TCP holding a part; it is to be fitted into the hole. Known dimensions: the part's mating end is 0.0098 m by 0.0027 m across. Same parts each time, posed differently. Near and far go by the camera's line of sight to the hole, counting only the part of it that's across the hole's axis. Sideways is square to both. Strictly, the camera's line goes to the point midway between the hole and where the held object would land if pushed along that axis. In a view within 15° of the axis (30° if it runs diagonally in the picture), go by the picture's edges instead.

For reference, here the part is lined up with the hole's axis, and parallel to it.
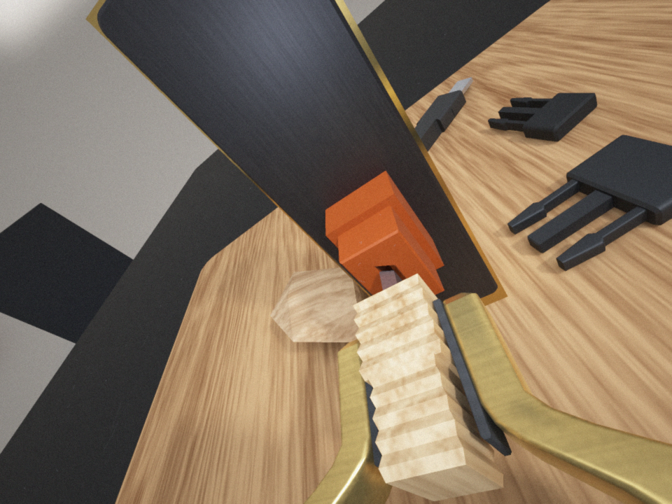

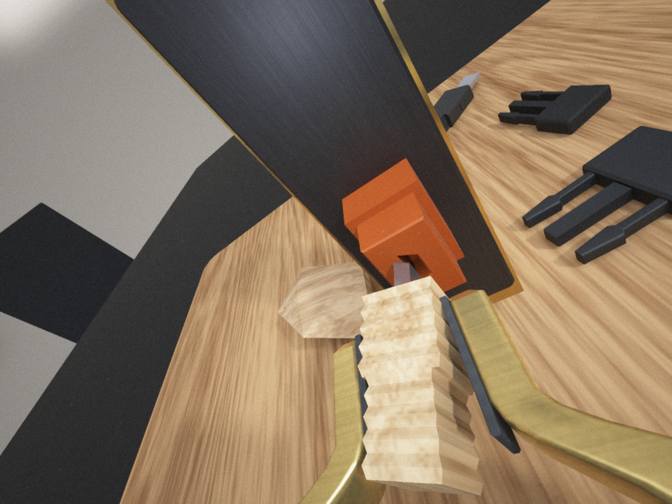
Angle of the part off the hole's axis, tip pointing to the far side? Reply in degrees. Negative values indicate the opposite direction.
-6

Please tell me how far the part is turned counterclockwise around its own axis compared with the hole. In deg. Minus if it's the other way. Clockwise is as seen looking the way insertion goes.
0
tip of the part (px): (410, 272)
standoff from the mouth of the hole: 0.7 mm

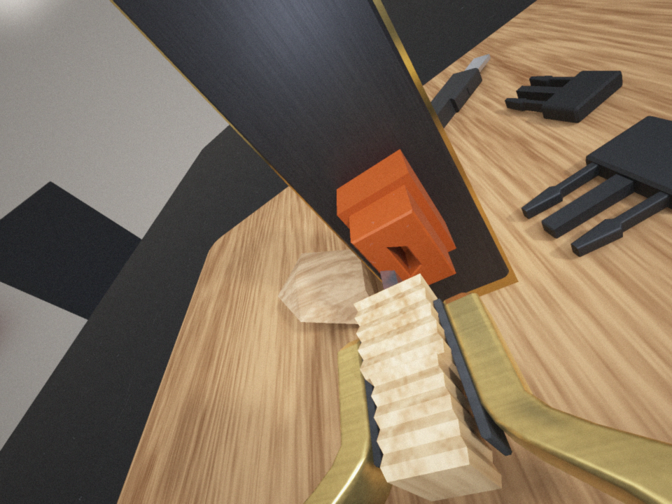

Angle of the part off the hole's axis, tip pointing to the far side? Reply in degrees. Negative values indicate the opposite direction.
2

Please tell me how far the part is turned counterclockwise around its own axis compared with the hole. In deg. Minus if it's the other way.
-3
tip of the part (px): (395, 280)
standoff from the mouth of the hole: 2.9 mm

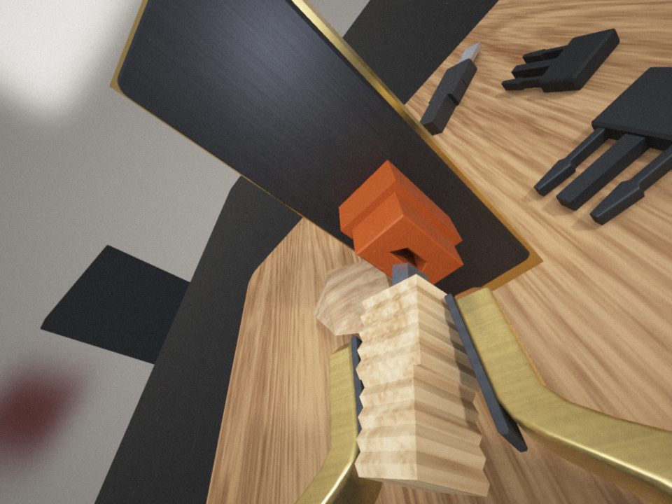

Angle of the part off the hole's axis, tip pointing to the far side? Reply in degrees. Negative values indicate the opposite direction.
-5

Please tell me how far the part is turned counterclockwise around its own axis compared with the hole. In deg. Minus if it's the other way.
3
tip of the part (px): (413, 271)
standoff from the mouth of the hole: 5.8 mm

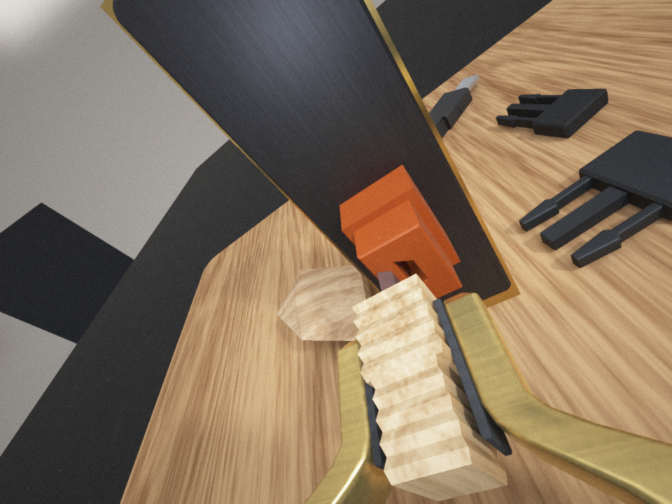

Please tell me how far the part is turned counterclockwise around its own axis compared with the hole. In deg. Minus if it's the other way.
0
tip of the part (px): (393, 281)
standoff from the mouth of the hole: 0.2 mm

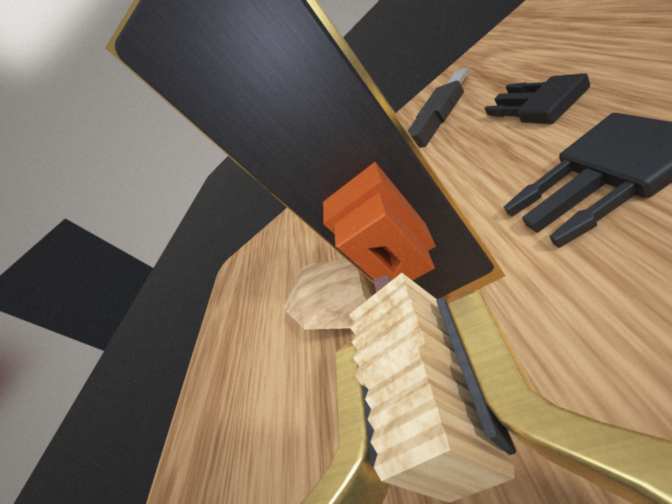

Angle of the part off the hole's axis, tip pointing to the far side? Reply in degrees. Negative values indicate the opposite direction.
5

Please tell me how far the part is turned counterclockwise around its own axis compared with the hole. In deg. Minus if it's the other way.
7
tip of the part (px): (392, 285)
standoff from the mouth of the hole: 8.7 mm

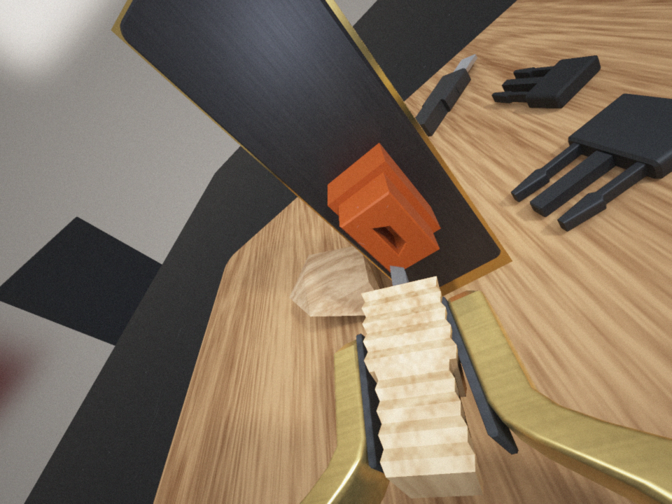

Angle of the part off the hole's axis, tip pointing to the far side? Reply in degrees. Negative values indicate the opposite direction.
-1

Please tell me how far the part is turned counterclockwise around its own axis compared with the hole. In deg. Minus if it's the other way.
-20
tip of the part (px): (401, 278)
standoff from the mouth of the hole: 11.8 mm

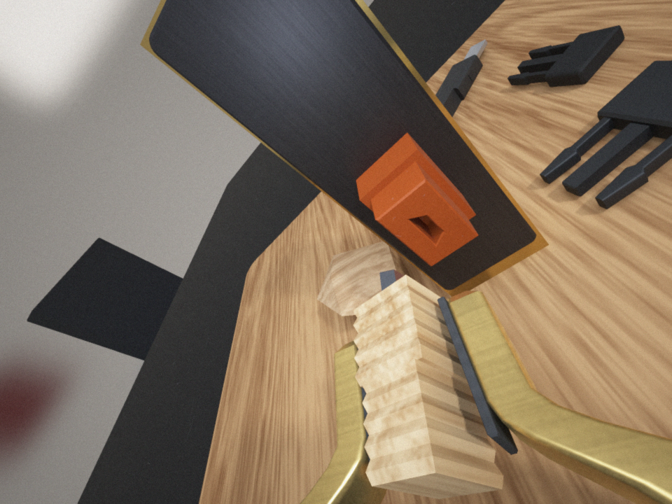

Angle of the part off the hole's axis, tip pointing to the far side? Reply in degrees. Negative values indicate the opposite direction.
-2

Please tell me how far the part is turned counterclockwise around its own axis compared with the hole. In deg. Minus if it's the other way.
4
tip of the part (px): (399, 278)
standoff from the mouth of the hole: 11.8 mm
